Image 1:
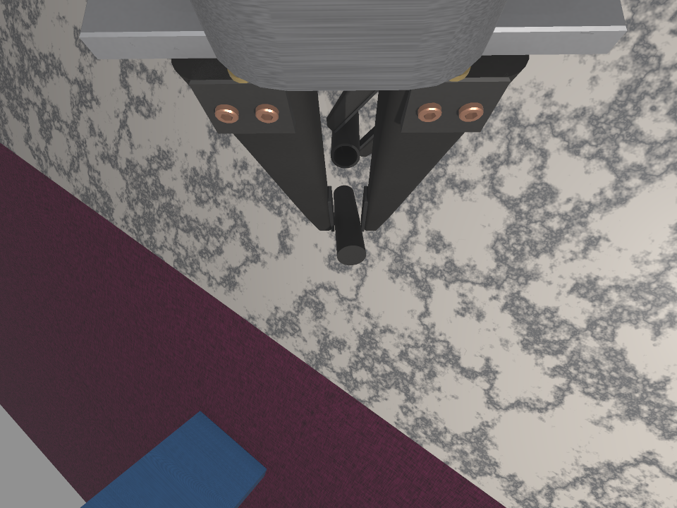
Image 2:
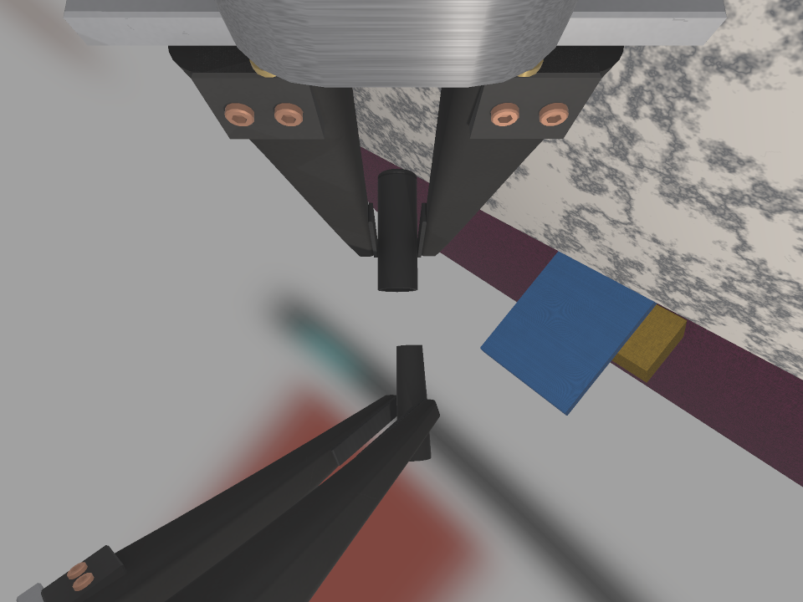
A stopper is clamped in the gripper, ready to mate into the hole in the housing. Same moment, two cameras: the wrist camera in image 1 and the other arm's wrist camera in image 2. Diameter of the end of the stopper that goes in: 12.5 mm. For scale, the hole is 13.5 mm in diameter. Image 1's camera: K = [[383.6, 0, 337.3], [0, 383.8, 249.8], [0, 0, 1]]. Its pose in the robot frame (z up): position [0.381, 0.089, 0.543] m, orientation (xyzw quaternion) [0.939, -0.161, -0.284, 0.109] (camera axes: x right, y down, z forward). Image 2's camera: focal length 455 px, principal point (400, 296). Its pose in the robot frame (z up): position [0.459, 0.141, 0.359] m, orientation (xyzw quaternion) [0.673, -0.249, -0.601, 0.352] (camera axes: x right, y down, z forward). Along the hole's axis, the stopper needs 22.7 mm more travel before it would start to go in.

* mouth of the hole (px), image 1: (345, 156)
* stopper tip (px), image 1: (343, 193)
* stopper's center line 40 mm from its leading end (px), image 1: (350, 248)
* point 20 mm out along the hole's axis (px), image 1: (345, 179)
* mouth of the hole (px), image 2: (397, 289)
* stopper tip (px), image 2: (409, 345)
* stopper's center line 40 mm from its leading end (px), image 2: (414, 446)
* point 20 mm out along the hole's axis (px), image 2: (397, 339)
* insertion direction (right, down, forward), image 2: [0.00, -1.00, 0.09]
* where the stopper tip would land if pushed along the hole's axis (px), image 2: (409, 291)
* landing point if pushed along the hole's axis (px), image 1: (344, 167)
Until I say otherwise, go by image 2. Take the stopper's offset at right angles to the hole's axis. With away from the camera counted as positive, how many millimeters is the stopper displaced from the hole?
5.8 mm
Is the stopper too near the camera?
No
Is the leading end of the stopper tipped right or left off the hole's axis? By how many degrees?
left, 2°
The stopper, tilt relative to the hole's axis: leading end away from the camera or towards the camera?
away
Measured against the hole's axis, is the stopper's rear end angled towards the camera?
yes
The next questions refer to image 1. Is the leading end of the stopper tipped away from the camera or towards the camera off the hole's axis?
away
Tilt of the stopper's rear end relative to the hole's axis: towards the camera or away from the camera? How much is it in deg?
towards, 2°
